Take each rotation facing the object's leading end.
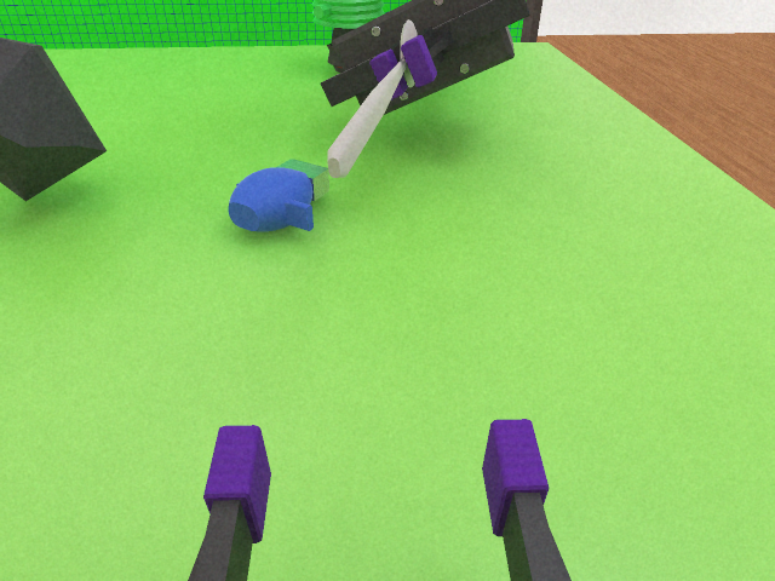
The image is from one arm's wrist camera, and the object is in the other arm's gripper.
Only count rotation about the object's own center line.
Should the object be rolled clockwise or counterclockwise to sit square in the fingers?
Counterclockwise
